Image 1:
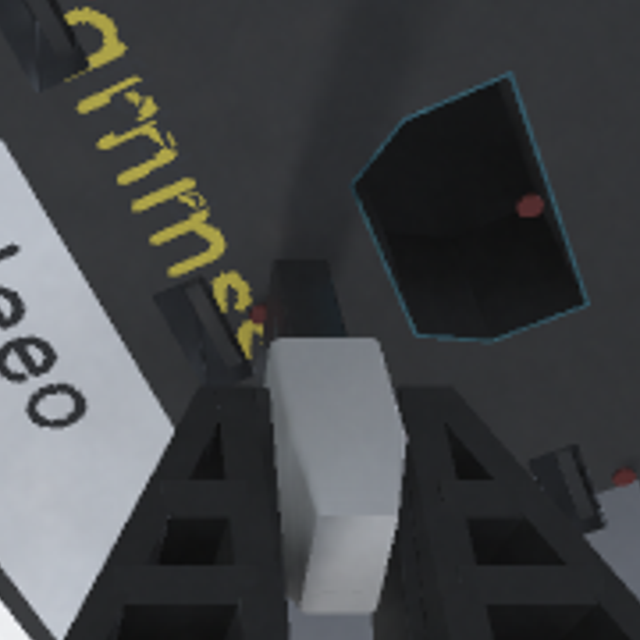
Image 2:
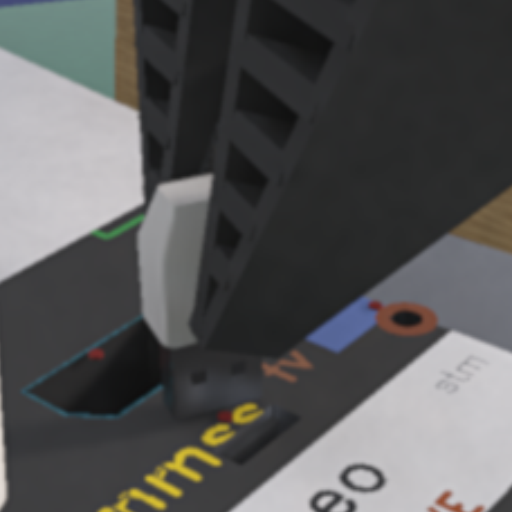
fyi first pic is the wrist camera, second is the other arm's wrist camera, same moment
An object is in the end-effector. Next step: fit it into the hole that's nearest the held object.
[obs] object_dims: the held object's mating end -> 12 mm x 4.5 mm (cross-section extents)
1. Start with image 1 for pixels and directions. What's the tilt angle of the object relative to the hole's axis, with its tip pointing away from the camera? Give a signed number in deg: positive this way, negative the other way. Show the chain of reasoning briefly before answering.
Tip at (290, 317)
20 mm back along its center line: (327, 477)
If it were straight, that would be at (327, 477)
The difference has a component of 0.0 px nearer to the camera
At about 9.69 px/mm, that's 0.0 / 9.69 = 0.0 mm
Its rear end leans asin(0.0 / 20) = 0° that way
So: 0
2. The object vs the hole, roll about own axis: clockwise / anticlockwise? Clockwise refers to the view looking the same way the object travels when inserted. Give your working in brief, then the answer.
Across its tip, its midline runs from (263, 317) to (317, 317)
Matched to the hole, that would run from (265, 327) to (315, 307)
So it's rolled about 28° clockwise
So: Clockwise
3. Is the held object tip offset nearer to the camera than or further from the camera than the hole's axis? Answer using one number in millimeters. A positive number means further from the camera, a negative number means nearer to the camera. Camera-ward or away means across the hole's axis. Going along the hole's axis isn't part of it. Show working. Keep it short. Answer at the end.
Image 1: tip at (290, 317), hole at (205, 336)
Image 2: tip at (213, 400), hole at (257, 434)
Let g be the gap along the axis, d the offset away from image 1's camera, and s the offset to the right in image 1
s ≈ 7.3 mm
In image 1 it looks -0.4 mm out along the axis: 0.61 g + 0.79 d - 0.04 s = -0.4
In image 2 it looks -5.7 mm across the axis (right is positive): 0.78 d - 0.62 s = -5.7
Solving: g = 1.8 mm, d = -1.5 mm
So: -1.5
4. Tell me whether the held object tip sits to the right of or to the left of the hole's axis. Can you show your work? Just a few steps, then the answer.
Tip at (290, 317), hole at (205, 336)
Gap along the axis ≈ 1.6 mm
Pushed straight in, it lands at (288, 305)
Its miss has a component of 87.2 px to the right
Scale that way ≈ 11.86 px/mm
Offset = 87.2 / 11.86 = 7.4 mm
So: Right
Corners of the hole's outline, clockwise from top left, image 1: (151, 295), (202, 274), (256, 375), (207, 394)
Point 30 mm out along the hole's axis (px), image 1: (245, 588)
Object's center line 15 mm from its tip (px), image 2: (210, 298)
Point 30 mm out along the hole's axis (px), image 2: (258, 214)
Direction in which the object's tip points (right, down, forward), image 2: [0.05, 0.76, 0.64]
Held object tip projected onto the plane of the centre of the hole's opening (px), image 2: (213, 410)
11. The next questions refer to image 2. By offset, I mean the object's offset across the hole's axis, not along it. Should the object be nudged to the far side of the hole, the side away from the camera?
No
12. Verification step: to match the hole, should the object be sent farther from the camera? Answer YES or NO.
NO
